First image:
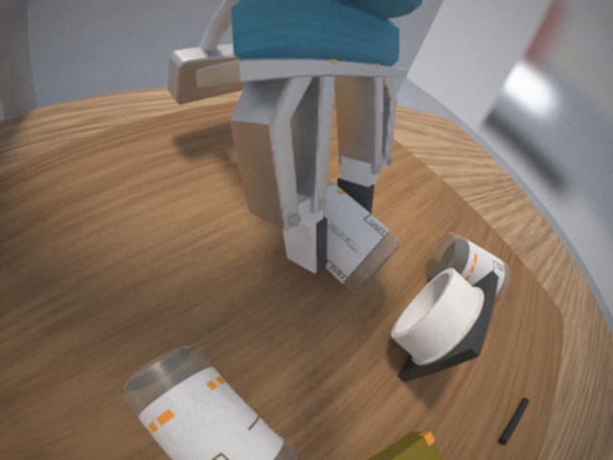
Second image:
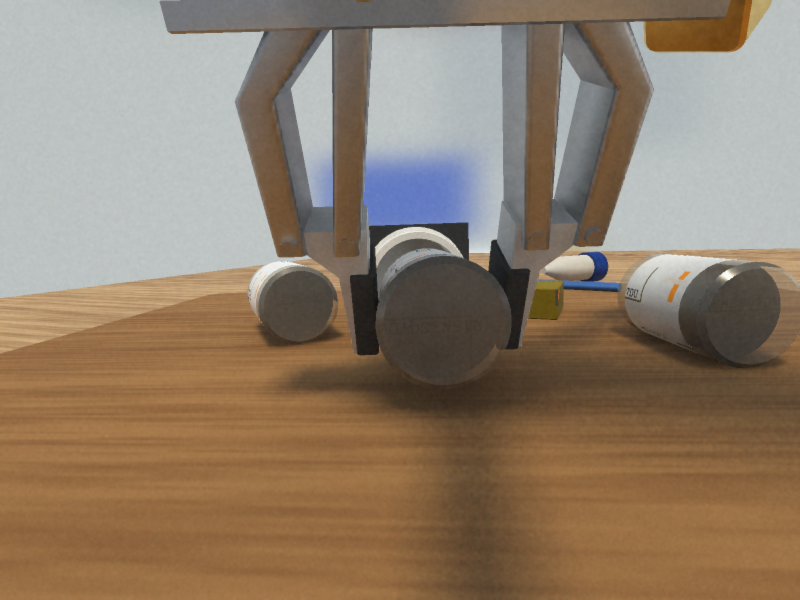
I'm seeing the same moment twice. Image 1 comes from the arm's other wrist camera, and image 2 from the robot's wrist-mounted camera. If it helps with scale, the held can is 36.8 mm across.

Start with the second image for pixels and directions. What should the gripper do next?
It's lined up and straight, so slide it straight in.
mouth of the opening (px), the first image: [422, 302]
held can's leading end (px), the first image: [379, 268]
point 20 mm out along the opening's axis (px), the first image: [394, 277]
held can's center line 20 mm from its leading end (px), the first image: [350, 243]
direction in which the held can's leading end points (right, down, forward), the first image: [0.71, 0.64, -0.28]
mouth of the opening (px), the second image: [418, 283]
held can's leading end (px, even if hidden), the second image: [426, 294]
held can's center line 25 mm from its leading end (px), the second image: [432, 305]
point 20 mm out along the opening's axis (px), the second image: [421, 288]
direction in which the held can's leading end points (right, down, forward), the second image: [-0.02, -0.15, 0.99]
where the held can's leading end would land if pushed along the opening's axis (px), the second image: [421, 285]
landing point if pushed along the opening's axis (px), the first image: [419, 305]
